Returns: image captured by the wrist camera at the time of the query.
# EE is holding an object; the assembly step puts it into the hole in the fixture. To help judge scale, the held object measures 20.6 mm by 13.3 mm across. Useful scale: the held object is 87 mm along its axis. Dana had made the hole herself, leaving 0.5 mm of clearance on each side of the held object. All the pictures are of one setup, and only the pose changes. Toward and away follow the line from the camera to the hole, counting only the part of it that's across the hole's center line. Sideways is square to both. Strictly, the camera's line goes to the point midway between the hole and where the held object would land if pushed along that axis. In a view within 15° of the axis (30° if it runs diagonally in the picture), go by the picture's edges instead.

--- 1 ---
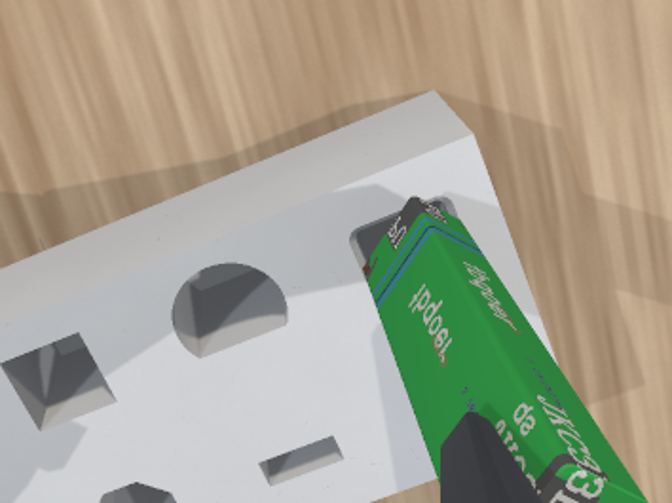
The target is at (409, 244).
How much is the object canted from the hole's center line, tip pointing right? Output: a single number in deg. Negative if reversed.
0

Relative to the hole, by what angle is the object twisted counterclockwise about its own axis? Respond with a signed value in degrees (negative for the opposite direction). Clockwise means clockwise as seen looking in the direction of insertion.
37

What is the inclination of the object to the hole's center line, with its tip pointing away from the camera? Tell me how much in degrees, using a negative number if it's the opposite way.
0

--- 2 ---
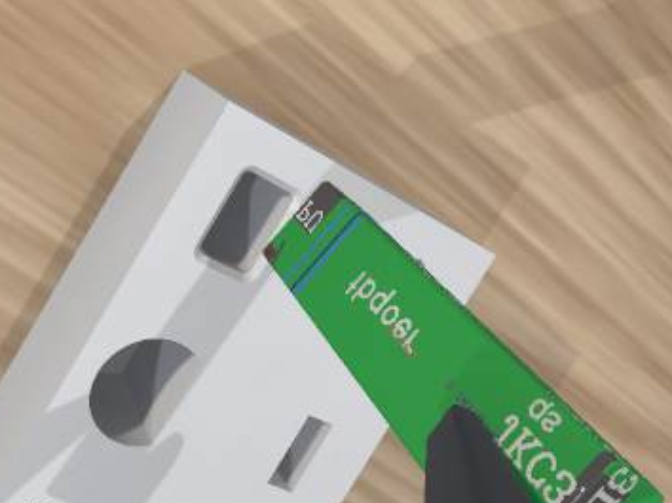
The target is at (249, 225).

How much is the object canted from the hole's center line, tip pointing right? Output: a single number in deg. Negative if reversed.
0

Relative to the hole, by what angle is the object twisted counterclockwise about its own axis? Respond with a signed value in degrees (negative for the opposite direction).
-9

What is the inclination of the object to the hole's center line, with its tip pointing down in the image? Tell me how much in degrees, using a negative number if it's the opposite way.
-6

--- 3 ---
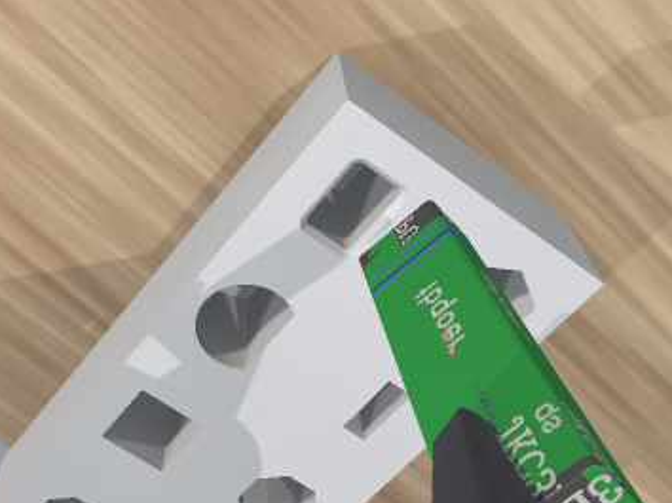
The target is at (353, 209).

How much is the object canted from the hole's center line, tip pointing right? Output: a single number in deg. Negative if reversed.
-5

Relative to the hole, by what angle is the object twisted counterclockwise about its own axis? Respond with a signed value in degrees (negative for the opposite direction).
-10

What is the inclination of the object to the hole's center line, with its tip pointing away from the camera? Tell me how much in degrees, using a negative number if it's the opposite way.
5

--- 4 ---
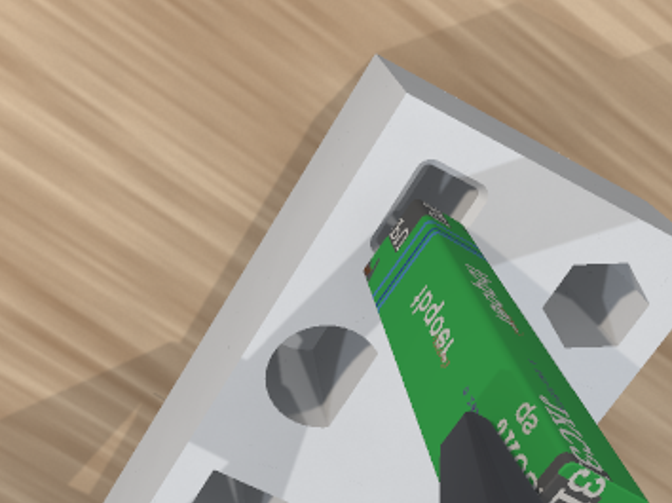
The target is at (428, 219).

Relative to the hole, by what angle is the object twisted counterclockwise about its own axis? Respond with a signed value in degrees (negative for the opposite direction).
-3

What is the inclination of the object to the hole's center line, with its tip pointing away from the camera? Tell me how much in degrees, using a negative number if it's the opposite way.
1

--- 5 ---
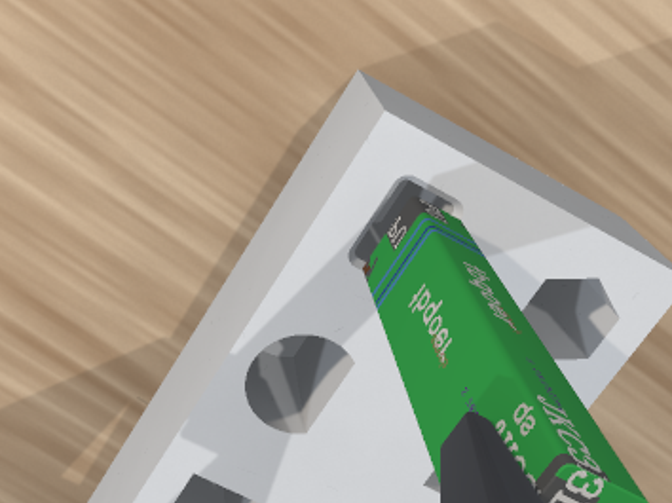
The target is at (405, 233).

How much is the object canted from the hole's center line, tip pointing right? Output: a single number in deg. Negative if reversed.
0

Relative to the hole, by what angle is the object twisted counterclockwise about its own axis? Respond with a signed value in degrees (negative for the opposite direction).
0

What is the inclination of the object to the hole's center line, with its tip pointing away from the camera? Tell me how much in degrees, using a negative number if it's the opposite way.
0

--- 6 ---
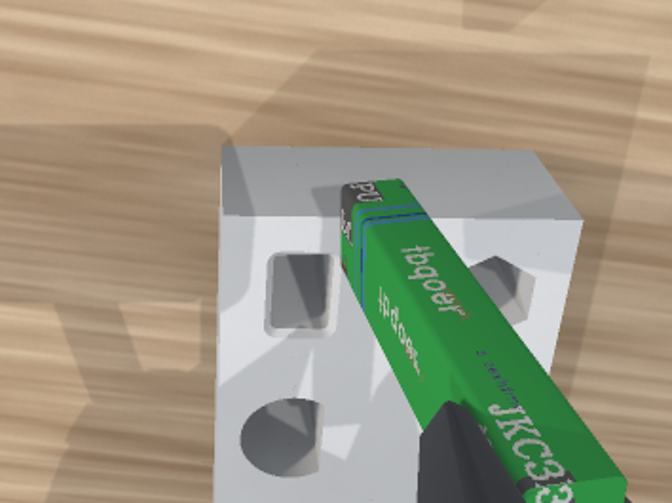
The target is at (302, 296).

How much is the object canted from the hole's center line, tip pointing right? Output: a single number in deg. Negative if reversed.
-7

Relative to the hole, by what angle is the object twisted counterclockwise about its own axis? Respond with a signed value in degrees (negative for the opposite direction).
4

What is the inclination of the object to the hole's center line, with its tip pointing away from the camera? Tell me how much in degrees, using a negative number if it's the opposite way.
1

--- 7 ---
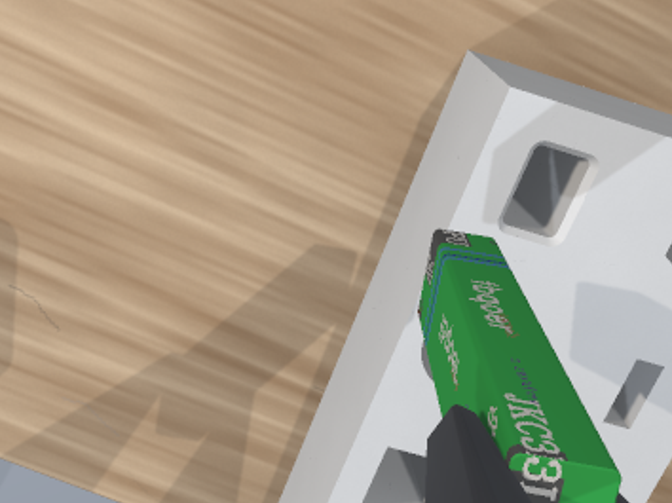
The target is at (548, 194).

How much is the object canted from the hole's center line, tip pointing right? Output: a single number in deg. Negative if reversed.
7

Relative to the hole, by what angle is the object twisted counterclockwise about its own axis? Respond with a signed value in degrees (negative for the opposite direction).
11

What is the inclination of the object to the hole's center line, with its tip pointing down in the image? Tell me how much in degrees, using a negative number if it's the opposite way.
6

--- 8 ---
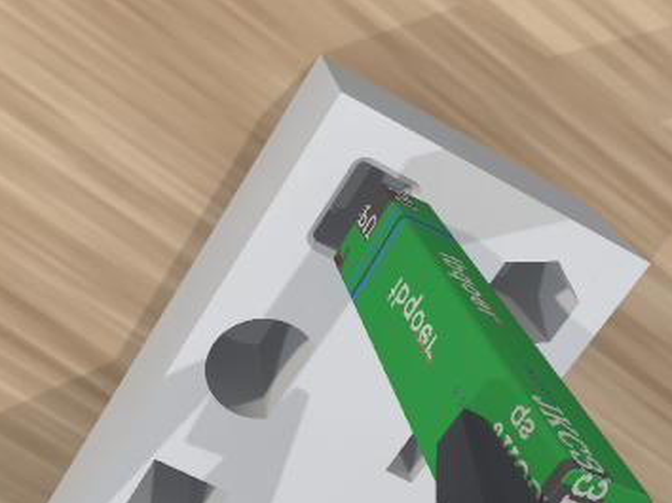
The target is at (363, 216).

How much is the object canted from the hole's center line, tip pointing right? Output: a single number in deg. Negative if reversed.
-3

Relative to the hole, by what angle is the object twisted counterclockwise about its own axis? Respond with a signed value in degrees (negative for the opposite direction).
2

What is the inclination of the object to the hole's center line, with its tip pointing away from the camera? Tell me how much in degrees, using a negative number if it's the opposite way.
-4
